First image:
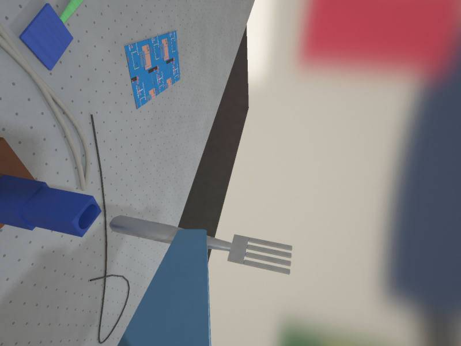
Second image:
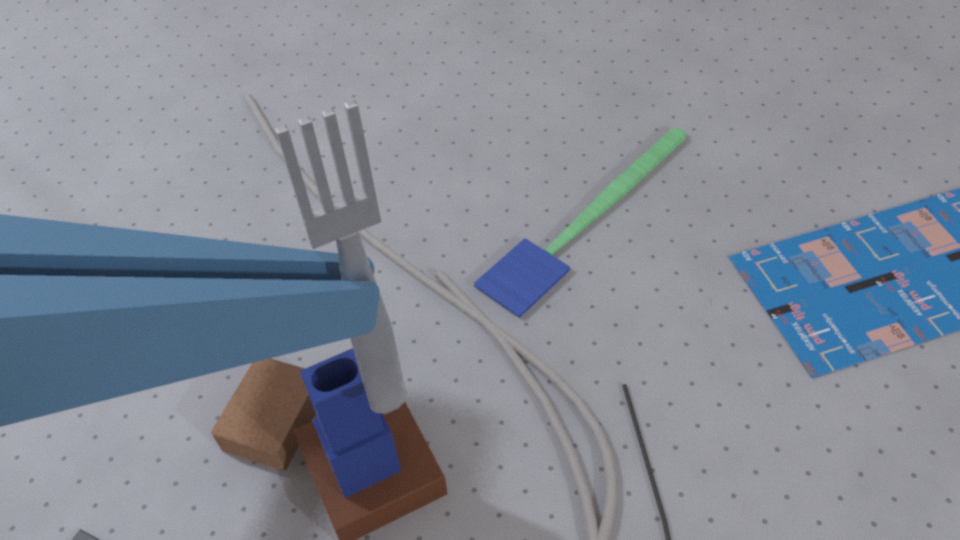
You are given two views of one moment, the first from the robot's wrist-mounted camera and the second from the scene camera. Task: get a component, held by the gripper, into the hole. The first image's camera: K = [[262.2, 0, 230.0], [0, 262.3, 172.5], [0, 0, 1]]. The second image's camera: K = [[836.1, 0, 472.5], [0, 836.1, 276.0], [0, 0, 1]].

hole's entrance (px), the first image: x=88, y=216
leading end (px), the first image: x=112, y=222
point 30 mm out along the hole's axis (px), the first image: x=132, y=225
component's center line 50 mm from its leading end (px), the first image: x=179, y=236
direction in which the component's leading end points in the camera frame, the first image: [-0.97, -0.15, 0.19]
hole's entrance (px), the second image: x=334, y=374
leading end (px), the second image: x=389, y=405
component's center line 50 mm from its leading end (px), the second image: x=367, y=316
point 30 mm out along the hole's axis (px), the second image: x=318, y=323
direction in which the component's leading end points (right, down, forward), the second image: [0.05, 0.63, 0.78]
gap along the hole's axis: 0.0017 m
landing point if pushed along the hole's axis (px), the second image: x=390, y=408
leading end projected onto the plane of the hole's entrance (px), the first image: x=110, y=221
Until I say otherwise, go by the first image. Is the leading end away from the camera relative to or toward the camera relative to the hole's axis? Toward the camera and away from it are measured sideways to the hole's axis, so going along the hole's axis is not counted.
away
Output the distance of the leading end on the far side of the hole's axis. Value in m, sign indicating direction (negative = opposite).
0.0243
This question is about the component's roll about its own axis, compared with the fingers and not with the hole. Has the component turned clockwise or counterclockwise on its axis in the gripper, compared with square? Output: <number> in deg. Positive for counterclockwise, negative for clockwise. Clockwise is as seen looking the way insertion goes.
13
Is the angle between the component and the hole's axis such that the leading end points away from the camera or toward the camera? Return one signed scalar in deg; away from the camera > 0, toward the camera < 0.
0
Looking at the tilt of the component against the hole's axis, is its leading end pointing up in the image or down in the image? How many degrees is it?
0 degrees
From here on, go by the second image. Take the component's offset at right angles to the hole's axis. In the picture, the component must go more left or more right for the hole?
More left
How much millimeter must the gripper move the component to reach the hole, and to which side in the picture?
14.7 mm to the left
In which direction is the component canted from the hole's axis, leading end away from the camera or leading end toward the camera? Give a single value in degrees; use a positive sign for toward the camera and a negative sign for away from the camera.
0
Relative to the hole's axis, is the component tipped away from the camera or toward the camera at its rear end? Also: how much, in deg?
0 degrees
